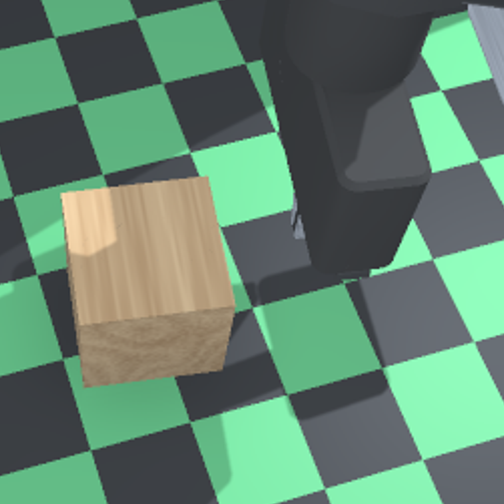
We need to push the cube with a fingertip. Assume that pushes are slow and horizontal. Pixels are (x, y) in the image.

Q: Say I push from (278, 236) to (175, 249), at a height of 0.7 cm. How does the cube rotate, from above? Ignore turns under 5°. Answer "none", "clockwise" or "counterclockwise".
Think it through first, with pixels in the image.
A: In the image, it goes mostly left.
The center of mass is at (144, 284). Projected to the push's height, it's at (143, 310).
The push's line passes above the center of mass.
Pushing left, above the center of mass, turns it counterclockwise.
Answer: counterclockwise
